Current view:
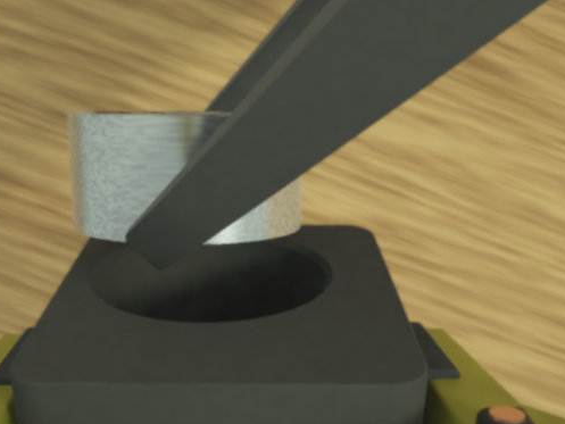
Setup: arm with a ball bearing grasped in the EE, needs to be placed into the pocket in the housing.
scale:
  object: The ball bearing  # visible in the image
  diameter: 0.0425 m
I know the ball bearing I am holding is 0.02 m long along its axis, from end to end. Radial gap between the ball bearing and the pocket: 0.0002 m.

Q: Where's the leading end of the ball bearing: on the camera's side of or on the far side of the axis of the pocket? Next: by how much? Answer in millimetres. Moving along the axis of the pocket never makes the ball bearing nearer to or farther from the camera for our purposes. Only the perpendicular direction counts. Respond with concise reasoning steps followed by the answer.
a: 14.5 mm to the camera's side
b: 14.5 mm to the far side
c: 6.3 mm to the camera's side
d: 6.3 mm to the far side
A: Leading end at [187, 224], pocket at [211, 270]
Gap along the axis ≈ 7.1 mm
Pushed straight in, it lands at [189, 259]
Its miss has a component of 11.9 px away from the camera
Scale that way ≈ 1.9 px/mm
Offset = 11.9 / 1.9 = 6.3 mm
=> d
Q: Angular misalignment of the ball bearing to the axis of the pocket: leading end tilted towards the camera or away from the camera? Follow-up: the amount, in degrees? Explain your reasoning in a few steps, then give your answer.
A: If it were straight, the ball bearing would be seen about 72° from end-on
It's seen about 81° from end-on
Its rear end leans 81 - 72 = 9° away from the camera, so its leading end points towards the camera
=> towards, 9°
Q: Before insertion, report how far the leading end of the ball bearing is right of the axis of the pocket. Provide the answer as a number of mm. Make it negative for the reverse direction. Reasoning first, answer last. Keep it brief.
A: Leading end at [187, 224], pocket at [211, 270]
Gap along the axis ≈ 7.1 mm
Pushed straight in, it lands at [189, 259]
Its miss has a component of 21.4 px left
Scale that way ≈ 5.28 px/mm
Offset = 21.4 / 5.28 = 4.1 mm
=> -4.1
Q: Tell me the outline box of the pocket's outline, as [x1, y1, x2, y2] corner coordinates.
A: [94, 233, 326, 319]
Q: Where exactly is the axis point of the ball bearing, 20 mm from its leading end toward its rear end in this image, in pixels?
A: [186, 114]
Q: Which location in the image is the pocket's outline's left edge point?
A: [95, 274]
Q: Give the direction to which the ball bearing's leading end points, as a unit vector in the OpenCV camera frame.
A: [-0.01, 0.96, 0.28]
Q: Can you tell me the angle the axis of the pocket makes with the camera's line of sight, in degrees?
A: 68°
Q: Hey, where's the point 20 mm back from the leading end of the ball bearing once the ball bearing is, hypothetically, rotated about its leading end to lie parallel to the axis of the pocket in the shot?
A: [183, 116]
